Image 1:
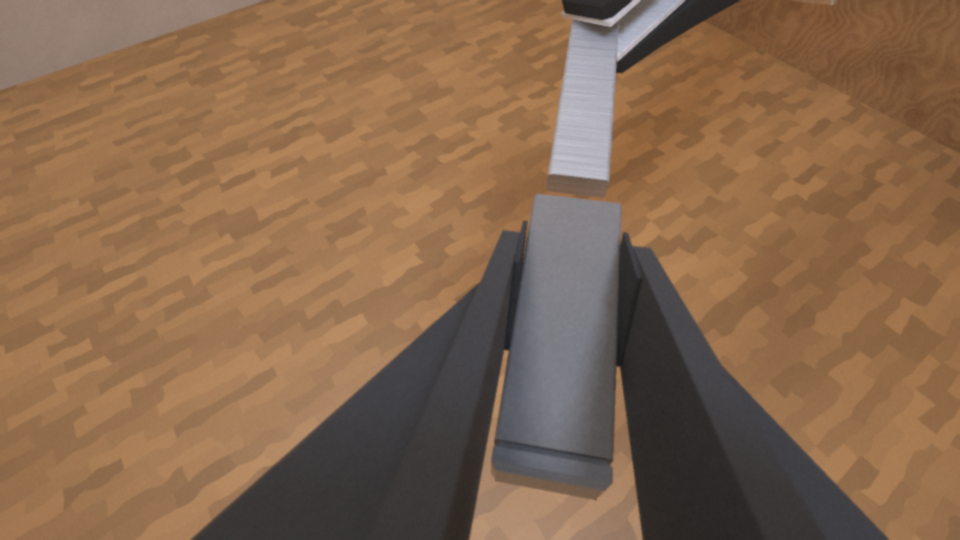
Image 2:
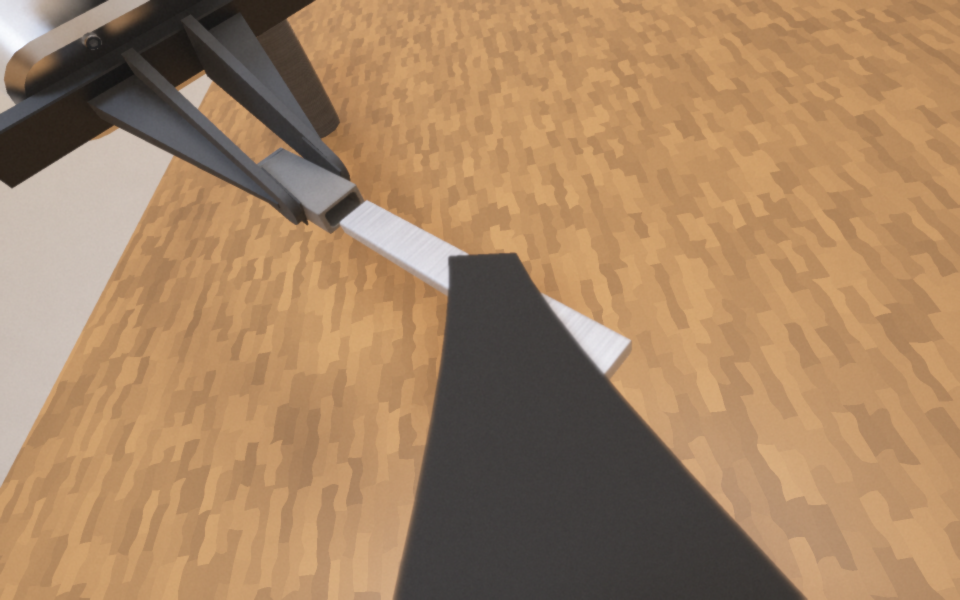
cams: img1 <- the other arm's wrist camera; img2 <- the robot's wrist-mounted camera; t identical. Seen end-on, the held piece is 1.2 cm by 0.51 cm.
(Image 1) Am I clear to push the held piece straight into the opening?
Yes. It's lined up and straight, so slide it straight in.

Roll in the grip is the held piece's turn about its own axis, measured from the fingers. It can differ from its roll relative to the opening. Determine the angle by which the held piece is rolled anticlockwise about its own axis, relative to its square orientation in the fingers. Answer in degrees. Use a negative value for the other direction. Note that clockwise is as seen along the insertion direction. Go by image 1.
20
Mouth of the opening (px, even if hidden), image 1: [574, 213]
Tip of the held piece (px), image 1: [576, 185]
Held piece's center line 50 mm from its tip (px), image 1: [592, 43]
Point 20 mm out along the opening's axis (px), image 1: [581, 142]
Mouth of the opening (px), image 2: [343, 209]
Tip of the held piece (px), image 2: [356, 216]
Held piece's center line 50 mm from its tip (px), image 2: [468, 280]
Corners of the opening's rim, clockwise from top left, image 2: [323, 214], [354, 190], [362, 204], [332, 228]
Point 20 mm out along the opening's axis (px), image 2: [381, 230]
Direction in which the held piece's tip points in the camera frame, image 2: [-0.72, -0.43, 0.55]
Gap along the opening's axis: 7 mm
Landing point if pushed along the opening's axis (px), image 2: [343, 209]
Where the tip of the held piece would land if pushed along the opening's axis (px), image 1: [574, 213]
